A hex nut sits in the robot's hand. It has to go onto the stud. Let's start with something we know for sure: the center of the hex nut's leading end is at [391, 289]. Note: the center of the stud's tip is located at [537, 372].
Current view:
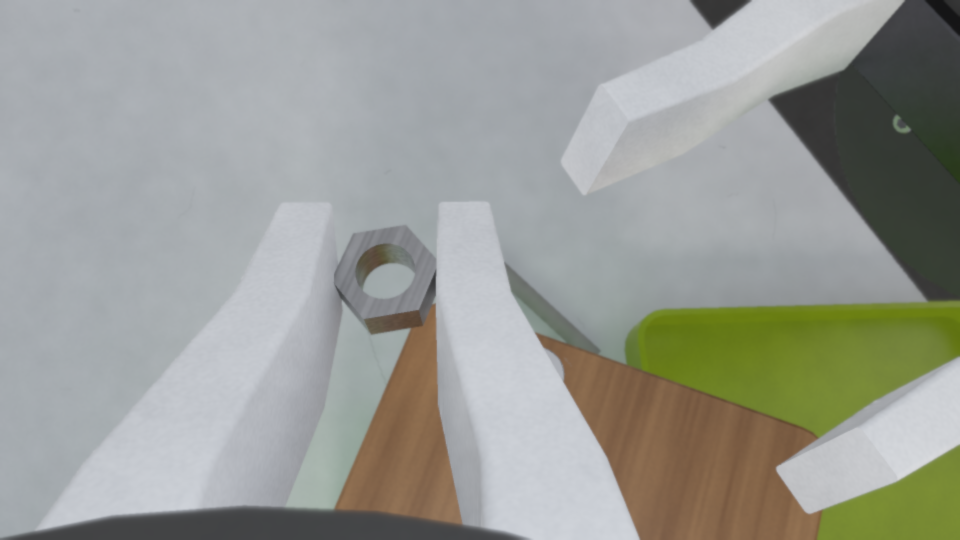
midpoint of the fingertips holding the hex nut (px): [388, 260]
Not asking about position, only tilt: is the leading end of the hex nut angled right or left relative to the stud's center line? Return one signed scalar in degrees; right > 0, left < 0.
3
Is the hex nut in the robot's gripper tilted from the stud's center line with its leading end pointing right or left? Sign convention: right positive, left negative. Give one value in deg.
3
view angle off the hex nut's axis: 23 degrees
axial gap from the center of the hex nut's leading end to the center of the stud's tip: 1 mm
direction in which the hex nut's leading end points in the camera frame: [0.02, 0.39, 0.92]
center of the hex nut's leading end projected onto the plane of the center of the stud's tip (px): [392, 292]
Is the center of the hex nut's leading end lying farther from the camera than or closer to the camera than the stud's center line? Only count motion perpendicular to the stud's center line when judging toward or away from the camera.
farther
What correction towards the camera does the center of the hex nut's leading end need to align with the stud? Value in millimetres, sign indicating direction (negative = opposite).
14
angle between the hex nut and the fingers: 57 degrees
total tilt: 3 degrees
